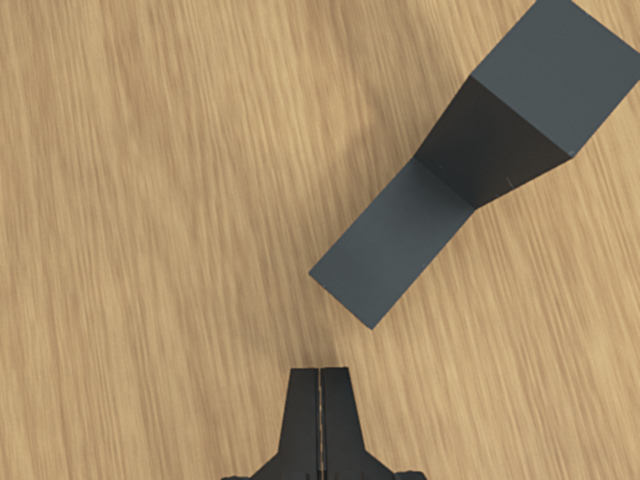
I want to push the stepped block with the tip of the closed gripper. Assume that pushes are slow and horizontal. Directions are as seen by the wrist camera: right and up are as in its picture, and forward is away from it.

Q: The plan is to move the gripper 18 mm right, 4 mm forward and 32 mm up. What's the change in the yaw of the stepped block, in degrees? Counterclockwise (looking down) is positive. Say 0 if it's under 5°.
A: 0

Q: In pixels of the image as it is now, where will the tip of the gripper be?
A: (371, 282)
